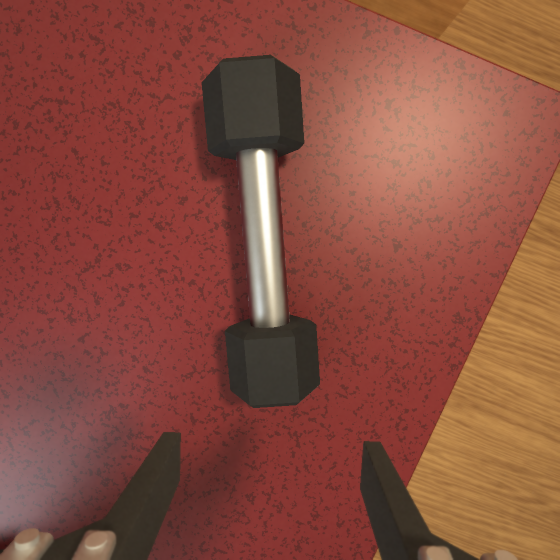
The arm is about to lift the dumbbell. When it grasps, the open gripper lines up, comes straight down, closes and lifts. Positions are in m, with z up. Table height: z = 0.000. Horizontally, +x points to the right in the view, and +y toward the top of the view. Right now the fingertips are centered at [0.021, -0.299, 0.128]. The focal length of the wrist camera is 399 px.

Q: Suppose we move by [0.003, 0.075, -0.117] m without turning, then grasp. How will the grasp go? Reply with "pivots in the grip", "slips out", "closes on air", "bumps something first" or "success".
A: success
